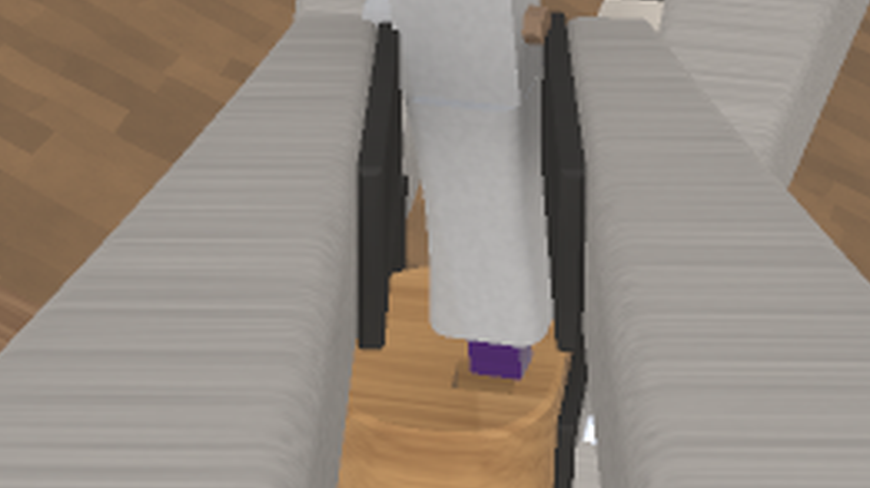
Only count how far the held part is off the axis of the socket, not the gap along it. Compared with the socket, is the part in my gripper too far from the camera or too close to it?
It's too far from the camera.
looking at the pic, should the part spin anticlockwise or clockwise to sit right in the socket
anticlockwise
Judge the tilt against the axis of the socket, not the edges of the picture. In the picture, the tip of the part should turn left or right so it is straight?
left
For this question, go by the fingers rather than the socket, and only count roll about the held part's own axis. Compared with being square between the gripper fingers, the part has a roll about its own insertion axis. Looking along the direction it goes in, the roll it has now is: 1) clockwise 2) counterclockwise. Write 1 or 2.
1
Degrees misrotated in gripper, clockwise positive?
+18°
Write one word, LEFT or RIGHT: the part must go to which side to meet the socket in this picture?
LEFT
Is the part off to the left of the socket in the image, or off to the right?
It's off to the right.
